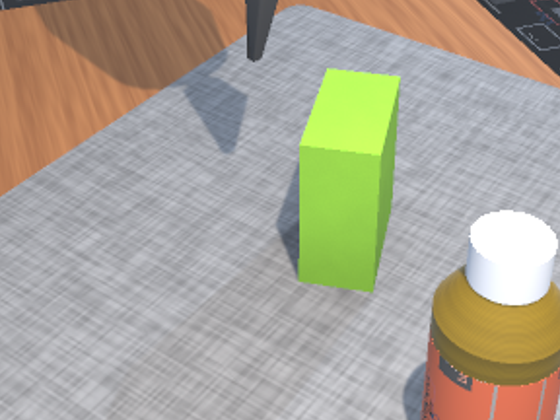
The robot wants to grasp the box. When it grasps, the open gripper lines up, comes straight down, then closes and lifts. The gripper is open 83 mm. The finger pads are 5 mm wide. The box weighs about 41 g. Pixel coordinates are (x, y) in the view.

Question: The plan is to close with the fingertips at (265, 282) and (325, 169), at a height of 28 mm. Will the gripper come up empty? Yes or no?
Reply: Yes
